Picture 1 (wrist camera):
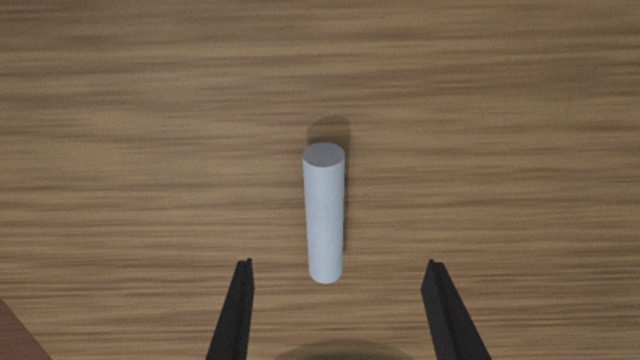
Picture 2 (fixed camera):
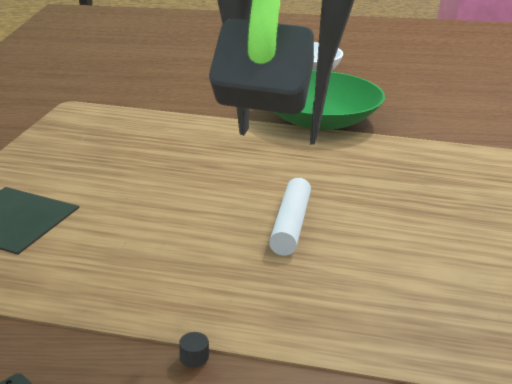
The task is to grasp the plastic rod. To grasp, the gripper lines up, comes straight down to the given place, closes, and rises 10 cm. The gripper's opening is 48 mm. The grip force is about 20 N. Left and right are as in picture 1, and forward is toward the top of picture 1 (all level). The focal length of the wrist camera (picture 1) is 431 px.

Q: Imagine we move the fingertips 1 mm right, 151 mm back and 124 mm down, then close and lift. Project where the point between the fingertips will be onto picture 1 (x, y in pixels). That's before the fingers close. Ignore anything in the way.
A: [326, 266]

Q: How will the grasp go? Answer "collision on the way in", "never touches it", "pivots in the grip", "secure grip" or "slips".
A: secure grip

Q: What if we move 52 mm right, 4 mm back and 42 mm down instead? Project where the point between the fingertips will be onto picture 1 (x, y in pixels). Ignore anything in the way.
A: [476, 185]

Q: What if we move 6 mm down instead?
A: [338, 256]
